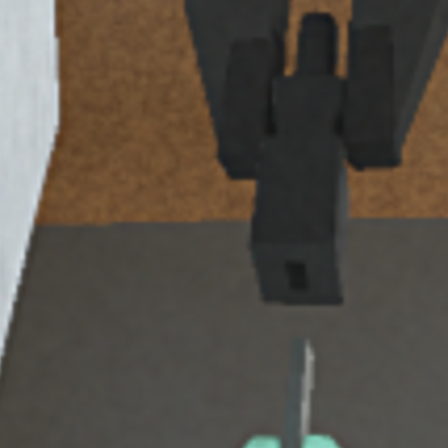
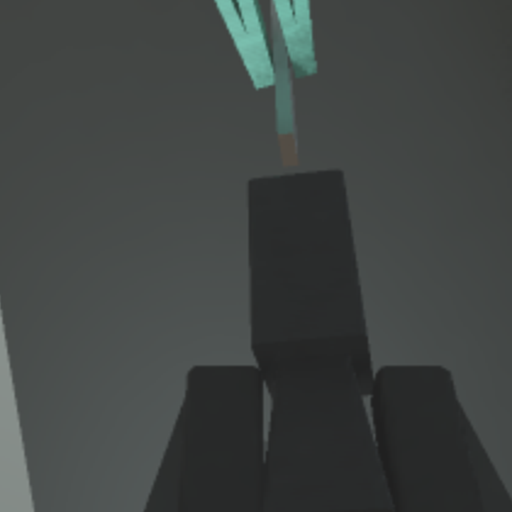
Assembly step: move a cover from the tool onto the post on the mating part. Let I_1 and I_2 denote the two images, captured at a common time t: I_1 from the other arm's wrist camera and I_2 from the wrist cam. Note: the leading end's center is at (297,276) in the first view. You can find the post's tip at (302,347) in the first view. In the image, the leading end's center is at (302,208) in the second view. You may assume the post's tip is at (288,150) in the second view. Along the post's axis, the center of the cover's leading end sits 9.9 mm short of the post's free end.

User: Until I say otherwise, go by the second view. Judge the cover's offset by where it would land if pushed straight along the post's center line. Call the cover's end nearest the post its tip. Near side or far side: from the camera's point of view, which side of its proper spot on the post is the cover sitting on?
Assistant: Near side
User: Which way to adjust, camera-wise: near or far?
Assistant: Far.
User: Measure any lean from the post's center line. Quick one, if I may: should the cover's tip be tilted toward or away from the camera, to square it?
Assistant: Away
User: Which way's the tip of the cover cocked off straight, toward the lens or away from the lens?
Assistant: Toward
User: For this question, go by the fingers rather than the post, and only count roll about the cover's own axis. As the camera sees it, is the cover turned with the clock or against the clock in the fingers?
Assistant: against
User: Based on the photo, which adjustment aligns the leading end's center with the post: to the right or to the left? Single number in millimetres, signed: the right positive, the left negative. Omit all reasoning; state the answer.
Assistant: -1.2
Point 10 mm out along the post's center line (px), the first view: (307,279)
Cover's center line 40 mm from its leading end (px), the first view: (317,54)
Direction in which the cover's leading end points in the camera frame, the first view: [-0.09, 0.87, -0.49]
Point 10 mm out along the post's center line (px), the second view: (292,215)
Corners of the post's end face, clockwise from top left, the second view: (277,134), (293,132), (298,165), (283,166)
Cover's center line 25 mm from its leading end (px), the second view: (324,455)
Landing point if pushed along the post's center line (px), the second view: (296,143)
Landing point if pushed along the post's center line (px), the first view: (291,343)
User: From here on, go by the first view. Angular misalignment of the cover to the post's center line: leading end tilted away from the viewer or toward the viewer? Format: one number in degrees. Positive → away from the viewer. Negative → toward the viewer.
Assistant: -5
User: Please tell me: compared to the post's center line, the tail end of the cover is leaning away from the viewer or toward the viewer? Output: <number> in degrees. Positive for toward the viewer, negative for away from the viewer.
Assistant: -5
